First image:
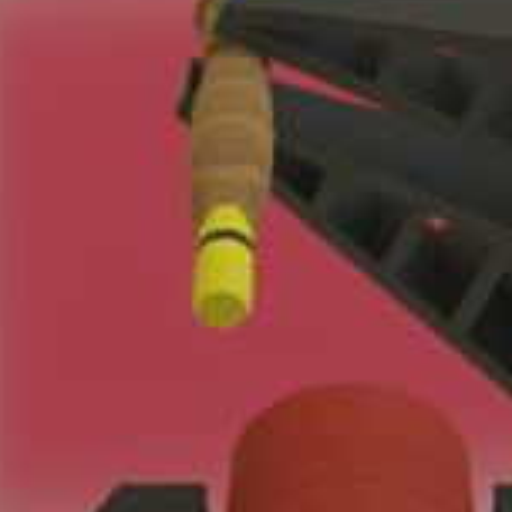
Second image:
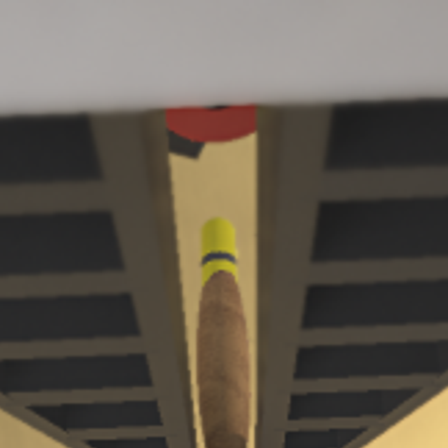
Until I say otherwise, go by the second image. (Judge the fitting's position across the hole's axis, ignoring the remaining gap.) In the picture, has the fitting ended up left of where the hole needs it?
Yes
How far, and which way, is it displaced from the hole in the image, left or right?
0.8 mm left
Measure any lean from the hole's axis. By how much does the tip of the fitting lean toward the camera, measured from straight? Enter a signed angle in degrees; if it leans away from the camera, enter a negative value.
3°
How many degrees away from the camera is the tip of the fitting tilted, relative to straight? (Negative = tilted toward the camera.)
-3°
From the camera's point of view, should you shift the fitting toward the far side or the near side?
The near side
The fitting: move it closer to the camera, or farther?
Closer
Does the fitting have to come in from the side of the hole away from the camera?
Yes
